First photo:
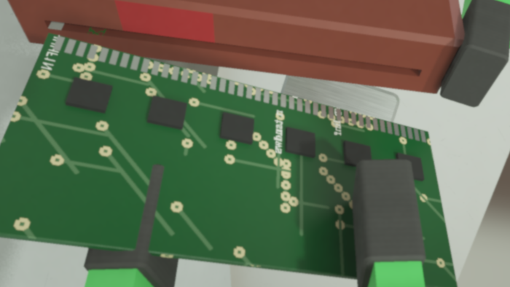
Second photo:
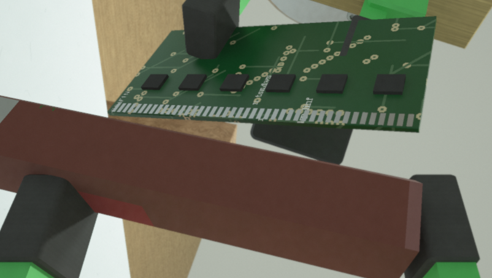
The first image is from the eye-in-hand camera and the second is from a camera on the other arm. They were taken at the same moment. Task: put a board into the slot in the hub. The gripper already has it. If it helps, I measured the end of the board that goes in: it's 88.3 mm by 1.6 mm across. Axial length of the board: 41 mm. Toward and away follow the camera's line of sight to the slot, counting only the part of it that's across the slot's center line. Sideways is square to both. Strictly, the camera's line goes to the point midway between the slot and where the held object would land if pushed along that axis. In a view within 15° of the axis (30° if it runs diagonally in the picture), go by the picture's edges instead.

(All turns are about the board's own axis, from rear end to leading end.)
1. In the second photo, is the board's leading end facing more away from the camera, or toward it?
toward
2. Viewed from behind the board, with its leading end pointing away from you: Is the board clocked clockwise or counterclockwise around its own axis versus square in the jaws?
clockwise
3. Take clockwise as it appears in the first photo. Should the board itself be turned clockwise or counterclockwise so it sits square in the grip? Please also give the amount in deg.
counterclockwise, 23.8 deg
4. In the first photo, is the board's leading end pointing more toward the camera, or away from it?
away
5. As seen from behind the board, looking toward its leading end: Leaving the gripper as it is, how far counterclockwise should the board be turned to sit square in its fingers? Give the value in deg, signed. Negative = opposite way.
23.8
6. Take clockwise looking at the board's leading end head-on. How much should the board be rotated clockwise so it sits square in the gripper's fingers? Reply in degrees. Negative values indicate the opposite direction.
23.8
